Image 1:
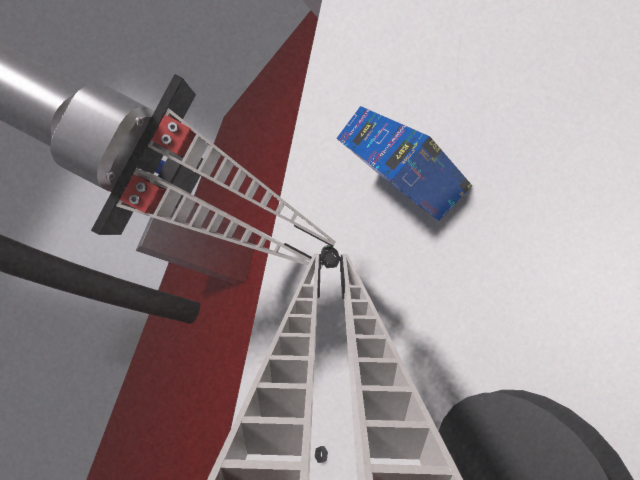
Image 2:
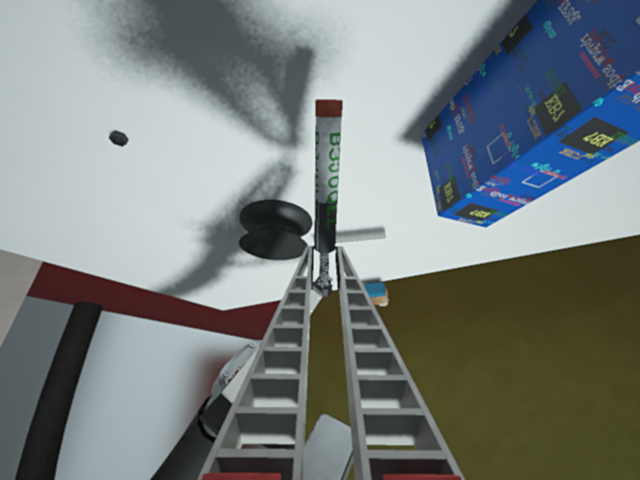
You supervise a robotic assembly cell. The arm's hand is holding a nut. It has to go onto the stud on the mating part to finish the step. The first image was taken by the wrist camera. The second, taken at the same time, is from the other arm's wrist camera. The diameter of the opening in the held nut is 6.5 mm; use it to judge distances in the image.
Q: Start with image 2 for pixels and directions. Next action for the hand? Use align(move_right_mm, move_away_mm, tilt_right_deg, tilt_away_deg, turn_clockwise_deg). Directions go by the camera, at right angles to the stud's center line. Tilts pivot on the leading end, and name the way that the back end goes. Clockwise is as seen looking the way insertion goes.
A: align(0.1, -0.1, 0, 0, 0)
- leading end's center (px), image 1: [330, 258]
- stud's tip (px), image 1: [330, 258]
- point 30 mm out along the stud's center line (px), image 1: [332, 261]
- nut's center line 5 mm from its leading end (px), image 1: [330, 259]
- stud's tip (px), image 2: [323, 283]
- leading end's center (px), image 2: [323, 284]
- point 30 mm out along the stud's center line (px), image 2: [322, 322]
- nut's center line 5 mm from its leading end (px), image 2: [323, 291]
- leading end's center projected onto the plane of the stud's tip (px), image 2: [323, 283]
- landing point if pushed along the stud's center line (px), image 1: [330, 258]
